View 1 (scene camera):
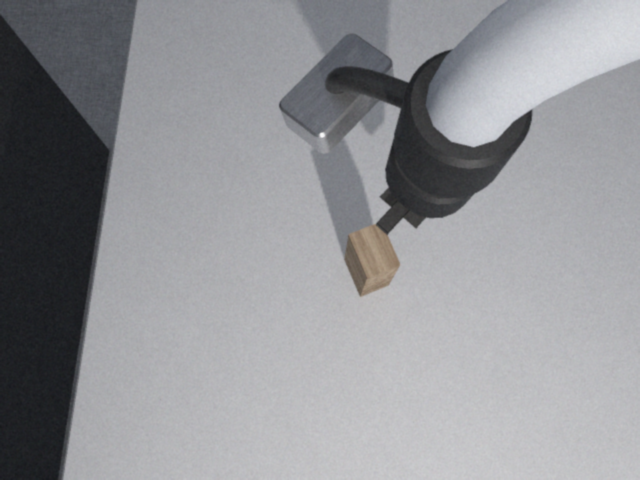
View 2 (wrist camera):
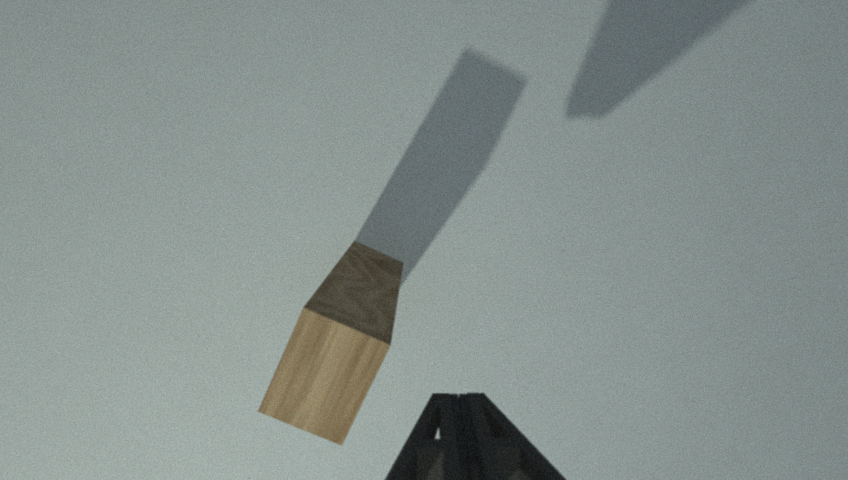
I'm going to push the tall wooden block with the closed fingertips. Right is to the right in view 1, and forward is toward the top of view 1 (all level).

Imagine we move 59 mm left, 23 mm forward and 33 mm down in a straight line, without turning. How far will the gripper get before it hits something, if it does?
All the way
